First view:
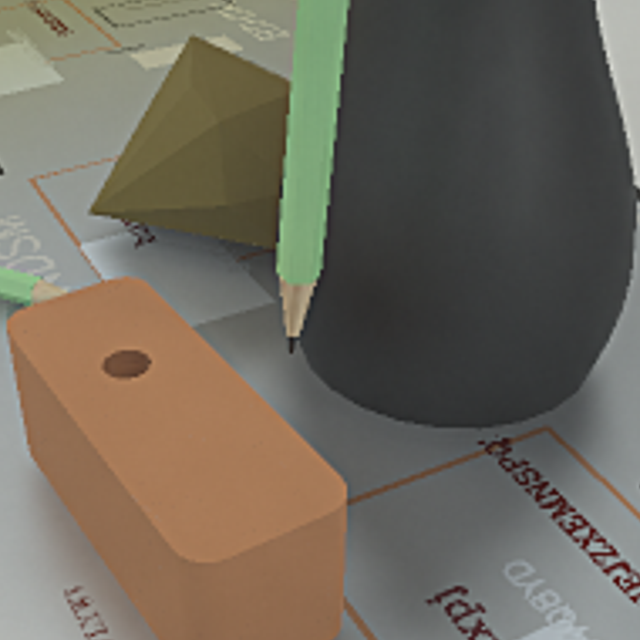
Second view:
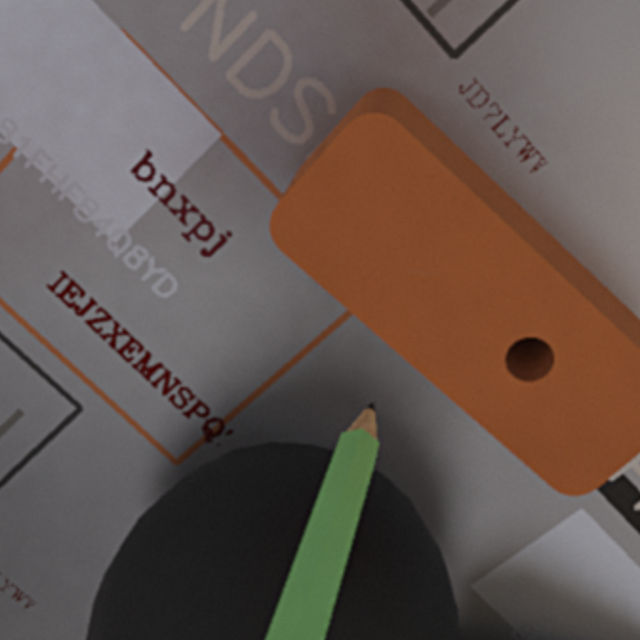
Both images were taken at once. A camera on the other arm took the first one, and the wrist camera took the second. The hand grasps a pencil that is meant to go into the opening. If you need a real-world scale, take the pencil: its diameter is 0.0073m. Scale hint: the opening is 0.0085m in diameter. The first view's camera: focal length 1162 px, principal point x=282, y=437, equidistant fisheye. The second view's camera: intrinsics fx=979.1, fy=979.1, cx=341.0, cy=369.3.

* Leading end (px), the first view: x=291, y=352
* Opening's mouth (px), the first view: x=126, y=364
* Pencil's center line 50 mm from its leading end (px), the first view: x=315, y=88
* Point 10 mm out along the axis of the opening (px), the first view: x=121, y=316
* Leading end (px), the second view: x=372, y=404
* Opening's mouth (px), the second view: x=529, y=359
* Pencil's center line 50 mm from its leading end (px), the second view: x=319, y=565
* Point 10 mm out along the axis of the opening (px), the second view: x=534, y=383
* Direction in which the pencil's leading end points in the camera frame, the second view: [0.17, -0.40, 0.90]
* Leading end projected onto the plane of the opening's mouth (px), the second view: x=372, y=401
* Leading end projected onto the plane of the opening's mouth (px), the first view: x=291, y=358
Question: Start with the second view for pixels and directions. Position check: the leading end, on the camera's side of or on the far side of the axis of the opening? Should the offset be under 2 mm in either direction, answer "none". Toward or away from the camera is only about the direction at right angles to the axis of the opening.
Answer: Far side
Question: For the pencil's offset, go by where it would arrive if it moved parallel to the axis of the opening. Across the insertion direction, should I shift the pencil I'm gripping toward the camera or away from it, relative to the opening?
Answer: I should shift it toward the camera.
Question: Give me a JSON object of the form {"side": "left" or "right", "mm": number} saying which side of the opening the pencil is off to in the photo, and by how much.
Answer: {"side": "left", "mm": 27.8}
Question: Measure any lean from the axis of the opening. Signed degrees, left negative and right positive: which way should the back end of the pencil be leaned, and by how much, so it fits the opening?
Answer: +4.5°
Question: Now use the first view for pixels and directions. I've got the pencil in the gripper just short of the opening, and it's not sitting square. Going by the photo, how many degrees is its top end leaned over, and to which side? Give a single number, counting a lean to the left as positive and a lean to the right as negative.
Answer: -4.3°
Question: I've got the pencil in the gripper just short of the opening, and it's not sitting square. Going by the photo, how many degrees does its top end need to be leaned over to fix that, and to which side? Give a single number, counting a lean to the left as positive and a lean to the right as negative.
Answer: 4.3°
